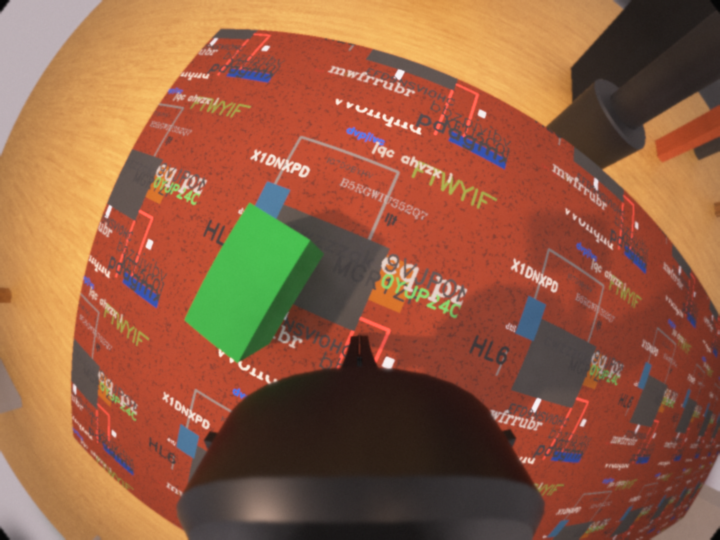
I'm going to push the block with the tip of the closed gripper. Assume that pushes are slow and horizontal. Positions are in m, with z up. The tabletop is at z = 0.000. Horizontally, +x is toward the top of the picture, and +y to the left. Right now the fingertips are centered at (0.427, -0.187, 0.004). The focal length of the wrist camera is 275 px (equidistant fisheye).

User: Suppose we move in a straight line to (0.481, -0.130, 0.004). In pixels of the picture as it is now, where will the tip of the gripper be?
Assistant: (268, 251)

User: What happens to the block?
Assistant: It slides, and turns counterclockwise by about 30° (seen from above).

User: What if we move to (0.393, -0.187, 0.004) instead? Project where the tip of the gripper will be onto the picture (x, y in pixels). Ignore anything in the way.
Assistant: (359, 393)
